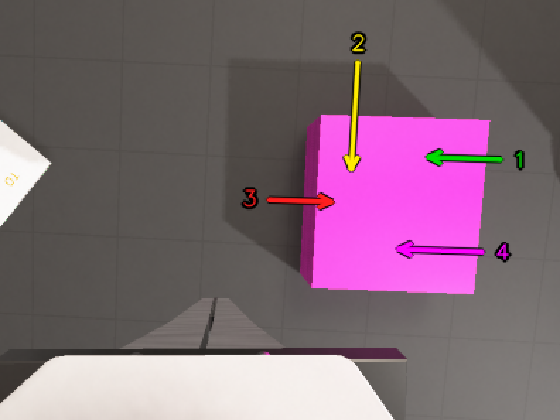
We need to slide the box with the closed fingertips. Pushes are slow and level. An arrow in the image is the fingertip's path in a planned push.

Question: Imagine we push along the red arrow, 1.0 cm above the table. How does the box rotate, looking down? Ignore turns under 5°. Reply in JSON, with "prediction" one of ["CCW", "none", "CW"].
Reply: {"prediction": "none"}
